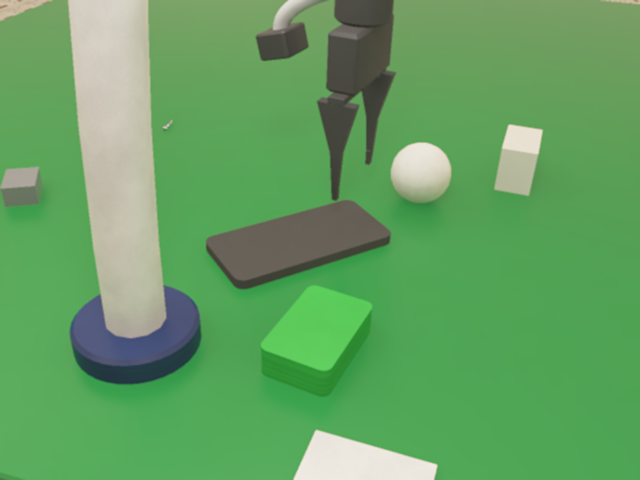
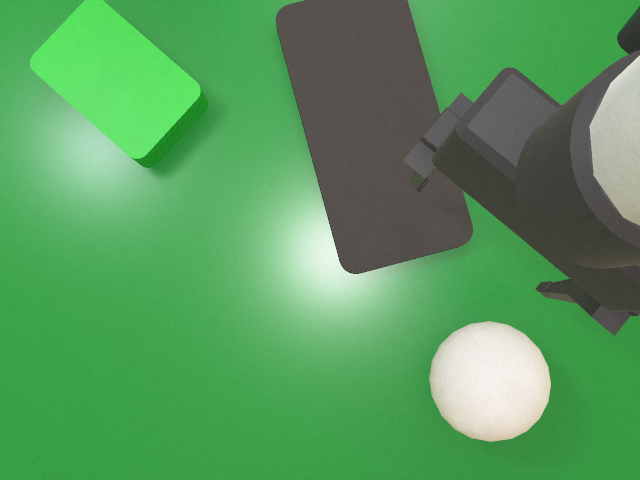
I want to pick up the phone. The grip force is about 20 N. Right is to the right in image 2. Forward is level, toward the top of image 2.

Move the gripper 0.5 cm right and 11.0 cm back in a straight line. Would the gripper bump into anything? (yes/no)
yes
